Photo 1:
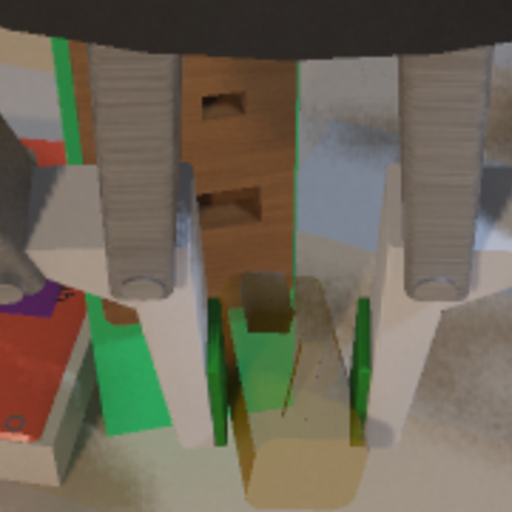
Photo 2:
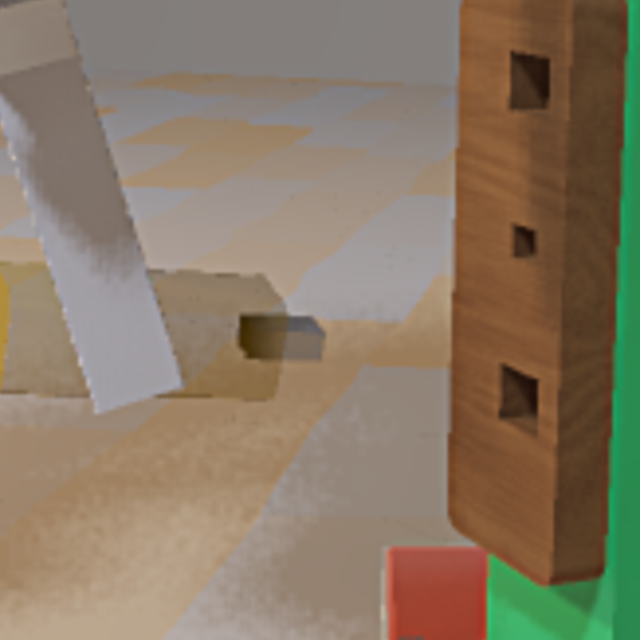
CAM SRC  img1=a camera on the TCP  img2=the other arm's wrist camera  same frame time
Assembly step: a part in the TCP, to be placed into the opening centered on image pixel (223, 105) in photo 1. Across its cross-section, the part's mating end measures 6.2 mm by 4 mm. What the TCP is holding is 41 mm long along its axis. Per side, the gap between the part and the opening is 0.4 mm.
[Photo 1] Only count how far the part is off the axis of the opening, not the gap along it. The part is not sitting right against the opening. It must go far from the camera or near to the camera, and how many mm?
Near to the camera, by 11 mm.
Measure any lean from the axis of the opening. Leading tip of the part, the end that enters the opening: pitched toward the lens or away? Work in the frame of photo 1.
Away
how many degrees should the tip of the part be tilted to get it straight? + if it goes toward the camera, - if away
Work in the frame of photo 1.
+6°
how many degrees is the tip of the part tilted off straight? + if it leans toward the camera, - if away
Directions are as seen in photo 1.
-6°
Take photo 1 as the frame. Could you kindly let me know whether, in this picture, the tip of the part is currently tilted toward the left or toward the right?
The tip is tilted toward the right.
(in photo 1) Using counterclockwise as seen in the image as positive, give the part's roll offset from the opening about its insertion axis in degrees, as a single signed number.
-11
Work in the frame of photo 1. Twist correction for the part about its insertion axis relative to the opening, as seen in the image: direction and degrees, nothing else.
counterclockwise 11°
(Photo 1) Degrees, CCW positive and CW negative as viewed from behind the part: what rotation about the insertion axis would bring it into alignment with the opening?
11°
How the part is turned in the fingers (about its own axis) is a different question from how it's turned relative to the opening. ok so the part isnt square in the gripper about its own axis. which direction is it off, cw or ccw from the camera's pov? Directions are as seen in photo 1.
cw
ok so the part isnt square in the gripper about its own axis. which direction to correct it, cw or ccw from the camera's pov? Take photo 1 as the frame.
ccw
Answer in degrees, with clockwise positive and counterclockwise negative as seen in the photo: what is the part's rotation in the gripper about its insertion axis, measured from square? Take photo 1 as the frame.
+10°
